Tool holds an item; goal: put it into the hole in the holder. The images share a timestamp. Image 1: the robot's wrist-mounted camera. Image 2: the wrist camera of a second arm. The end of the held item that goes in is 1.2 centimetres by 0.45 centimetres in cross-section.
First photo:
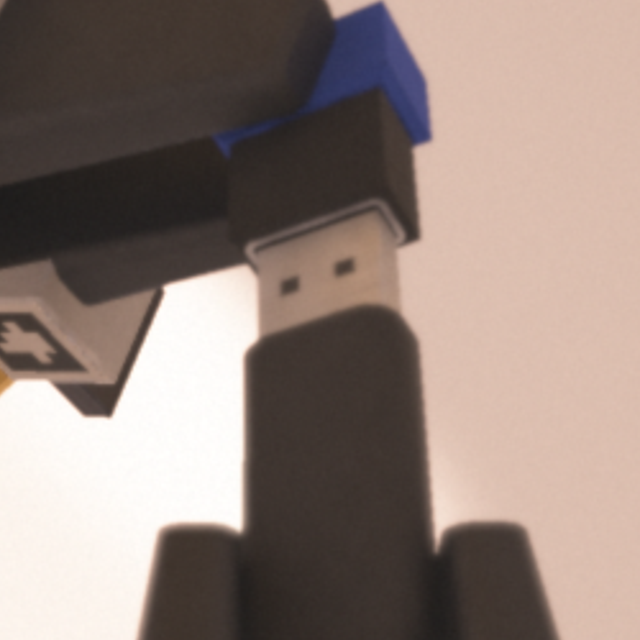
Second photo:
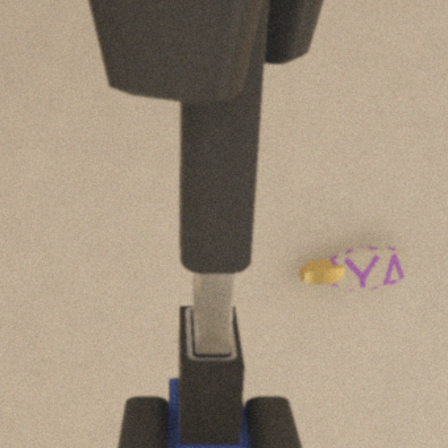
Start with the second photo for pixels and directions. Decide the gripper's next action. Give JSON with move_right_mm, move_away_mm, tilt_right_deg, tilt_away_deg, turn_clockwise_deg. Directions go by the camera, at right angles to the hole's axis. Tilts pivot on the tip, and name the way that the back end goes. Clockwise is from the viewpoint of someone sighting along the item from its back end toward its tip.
{"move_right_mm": -0.1, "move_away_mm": -0.1, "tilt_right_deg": 0, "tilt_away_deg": 0, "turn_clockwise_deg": 0}
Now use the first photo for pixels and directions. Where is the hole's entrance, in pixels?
(324, 243)
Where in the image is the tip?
(326, 244)
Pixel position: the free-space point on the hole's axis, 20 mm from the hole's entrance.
(331, 420)
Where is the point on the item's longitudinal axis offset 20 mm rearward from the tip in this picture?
(332, 422)
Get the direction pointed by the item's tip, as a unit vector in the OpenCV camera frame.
[0.01, -0.81, 0.59]
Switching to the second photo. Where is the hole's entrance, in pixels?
(210, 332)
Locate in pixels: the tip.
(210, 330)
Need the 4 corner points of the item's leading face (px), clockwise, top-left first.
(192, 308), (224, 308), (230, 355), (195, 355)
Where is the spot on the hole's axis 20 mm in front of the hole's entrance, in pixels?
(215, 190)
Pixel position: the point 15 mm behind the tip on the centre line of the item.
(214, 227)
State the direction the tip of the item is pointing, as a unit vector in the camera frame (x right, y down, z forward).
[0.00, 0.85, 0.53]
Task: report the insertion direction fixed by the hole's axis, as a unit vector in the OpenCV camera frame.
[0.00, 0.85, 0.53]
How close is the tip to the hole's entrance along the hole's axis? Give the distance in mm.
0.2 mm
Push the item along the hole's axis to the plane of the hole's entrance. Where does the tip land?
(210, 331)
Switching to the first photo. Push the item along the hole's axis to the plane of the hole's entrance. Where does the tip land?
(326, 243)
